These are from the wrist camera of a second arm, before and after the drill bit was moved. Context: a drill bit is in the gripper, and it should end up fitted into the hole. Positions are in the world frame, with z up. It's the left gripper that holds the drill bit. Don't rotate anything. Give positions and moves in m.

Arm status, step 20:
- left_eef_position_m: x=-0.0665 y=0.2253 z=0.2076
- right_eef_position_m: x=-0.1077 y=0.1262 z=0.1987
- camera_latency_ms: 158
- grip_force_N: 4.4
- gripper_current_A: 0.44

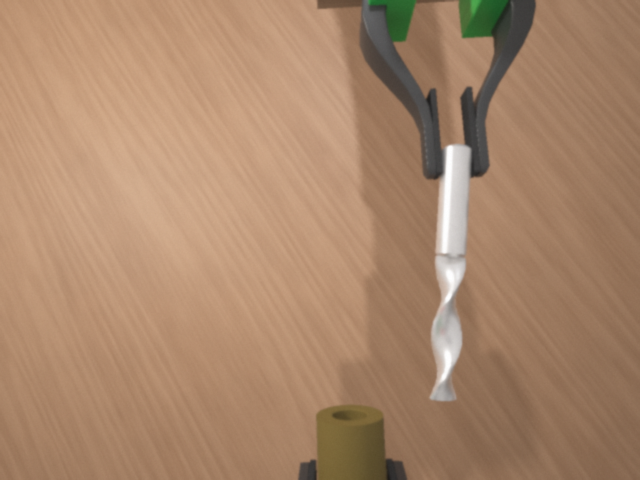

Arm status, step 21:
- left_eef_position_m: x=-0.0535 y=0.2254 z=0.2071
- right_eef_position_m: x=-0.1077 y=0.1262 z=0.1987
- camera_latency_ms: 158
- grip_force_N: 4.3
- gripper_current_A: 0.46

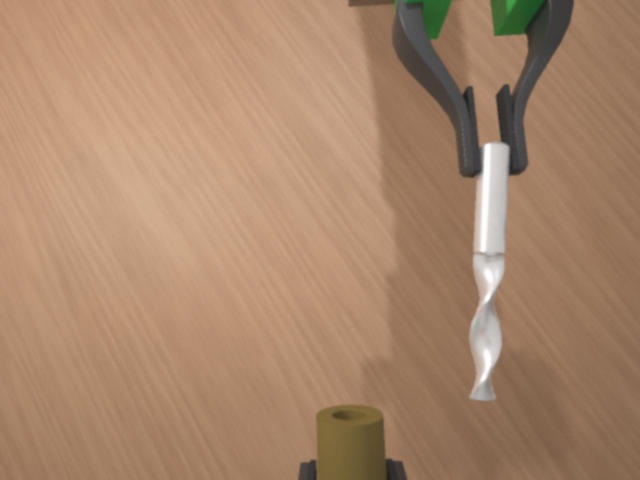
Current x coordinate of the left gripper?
-0.0535 m

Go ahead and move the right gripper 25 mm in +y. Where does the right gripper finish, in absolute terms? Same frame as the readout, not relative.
x=-0.1077 y=0.1512 z=0.1987

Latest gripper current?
0.46 A
